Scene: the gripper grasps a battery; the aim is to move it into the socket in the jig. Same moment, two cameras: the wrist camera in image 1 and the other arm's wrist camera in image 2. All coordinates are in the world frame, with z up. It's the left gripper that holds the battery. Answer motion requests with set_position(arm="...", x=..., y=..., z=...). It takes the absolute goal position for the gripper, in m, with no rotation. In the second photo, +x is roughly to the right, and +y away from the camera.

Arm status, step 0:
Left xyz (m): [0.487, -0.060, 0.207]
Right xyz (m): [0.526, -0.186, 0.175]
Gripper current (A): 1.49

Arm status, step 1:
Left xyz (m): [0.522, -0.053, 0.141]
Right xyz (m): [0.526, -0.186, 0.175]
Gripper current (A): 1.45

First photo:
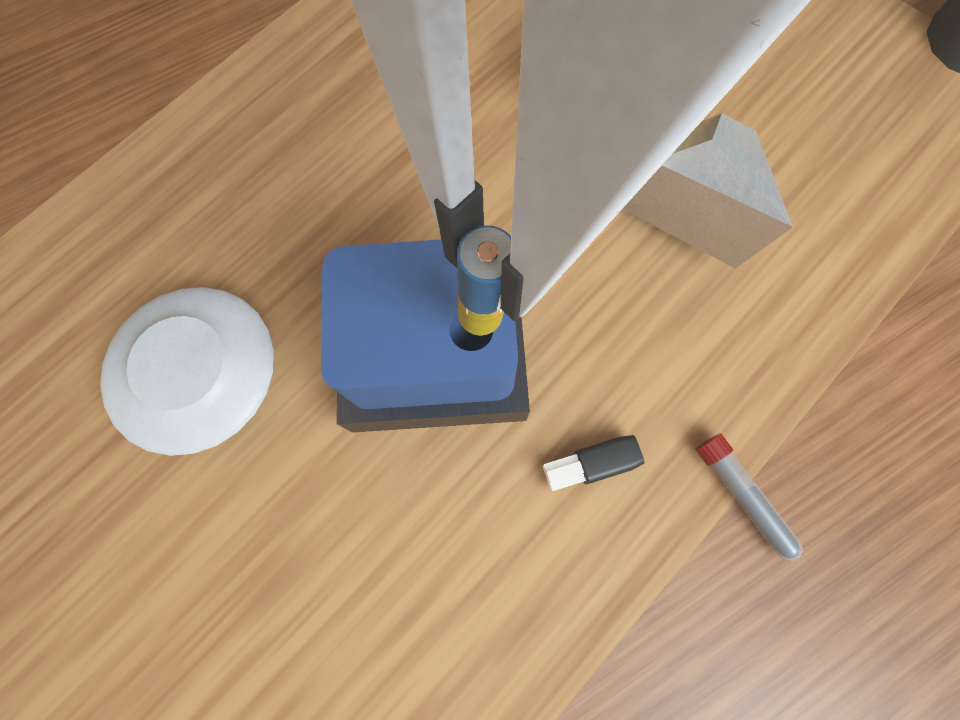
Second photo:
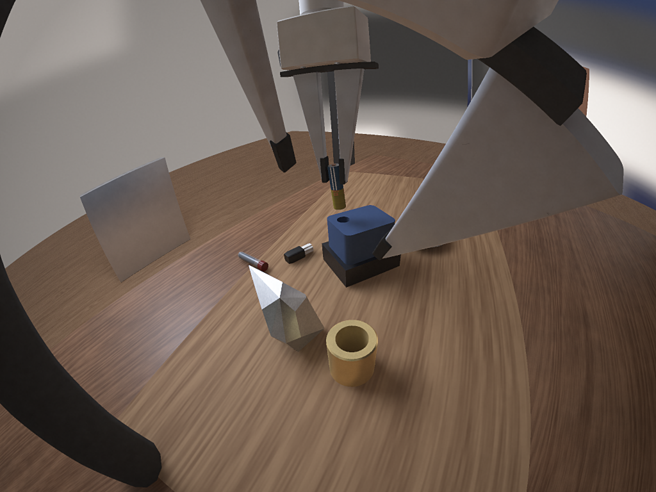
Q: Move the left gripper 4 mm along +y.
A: set_position(arm="left", x=0.522, y=-0.049, z=0.141)
